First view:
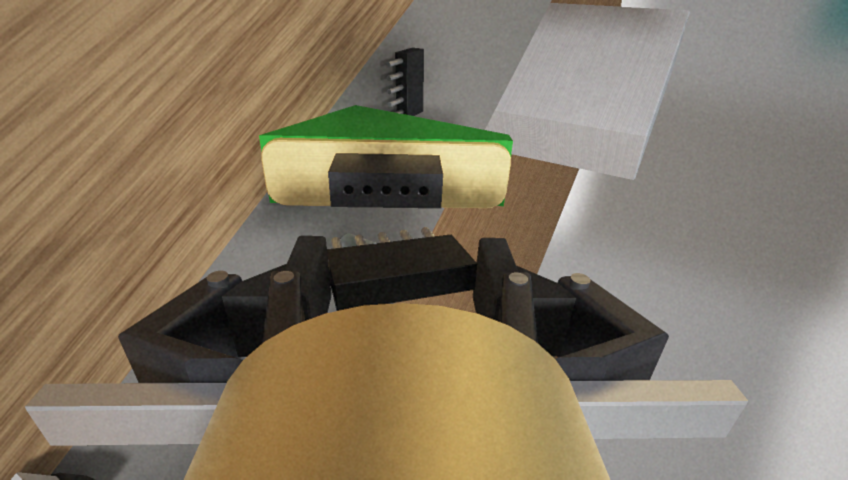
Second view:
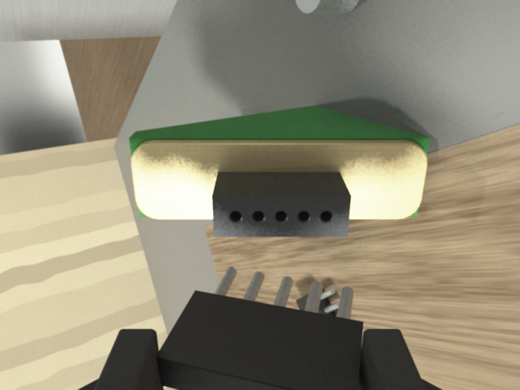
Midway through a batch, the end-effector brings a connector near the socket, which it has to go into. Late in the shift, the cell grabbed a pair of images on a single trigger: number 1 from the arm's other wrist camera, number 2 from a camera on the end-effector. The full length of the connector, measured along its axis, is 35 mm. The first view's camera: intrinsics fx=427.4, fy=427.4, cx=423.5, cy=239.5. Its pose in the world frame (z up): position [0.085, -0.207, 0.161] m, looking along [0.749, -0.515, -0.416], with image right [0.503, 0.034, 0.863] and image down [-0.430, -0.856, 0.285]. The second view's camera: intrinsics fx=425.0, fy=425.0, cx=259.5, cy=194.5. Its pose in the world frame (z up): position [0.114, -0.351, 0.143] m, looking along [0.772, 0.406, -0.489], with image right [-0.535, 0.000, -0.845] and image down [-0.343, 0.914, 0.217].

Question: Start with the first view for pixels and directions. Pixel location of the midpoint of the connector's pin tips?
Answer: (381, 235)
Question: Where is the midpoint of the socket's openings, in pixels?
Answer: (386, 190)
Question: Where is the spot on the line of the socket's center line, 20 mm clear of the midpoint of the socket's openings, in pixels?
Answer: (384, 212)
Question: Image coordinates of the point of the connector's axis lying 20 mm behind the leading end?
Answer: (395, 262)
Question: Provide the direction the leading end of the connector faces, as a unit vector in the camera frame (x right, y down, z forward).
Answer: [-0.30, -0.42, 0.86]
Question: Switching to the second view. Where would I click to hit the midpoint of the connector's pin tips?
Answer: (287, 280)
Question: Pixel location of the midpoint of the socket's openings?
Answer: (281, 217)
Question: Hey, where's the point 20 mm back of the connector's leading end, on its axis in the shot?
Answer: (269, 336)
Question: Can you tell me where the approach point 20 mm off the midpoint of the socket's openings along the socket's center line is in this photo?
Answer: (284, 246)
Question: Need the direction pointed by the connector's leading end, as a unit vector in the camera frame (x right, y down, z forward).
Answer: [0.27, -0.48, 0.84]
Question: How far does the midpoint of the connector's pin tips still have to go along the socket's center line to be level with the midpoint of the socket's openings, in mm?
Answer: 38.0 mm
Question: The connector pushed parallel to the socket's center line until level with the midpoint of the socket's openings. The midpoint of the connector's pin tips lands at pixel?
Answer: (281, 217)
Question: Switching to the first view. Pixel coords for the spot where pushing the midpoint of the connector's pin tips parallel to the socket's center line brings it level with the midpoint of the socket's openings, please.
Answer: (386, 190)
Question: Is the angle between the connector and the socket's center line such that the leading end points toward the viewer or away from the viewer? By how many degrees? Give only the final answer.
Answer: 7.1 deg away
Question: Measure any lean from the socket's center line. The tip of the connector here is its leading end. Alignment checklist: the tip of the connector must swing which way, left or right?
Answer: right
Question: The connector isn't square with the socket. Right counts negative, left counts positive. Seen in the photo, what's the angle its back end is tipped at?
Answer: -14.9°
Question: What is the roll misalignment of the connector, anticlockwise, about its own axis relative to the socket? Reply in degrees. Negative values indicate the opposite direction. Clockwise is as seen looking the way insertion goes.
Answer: 0.0
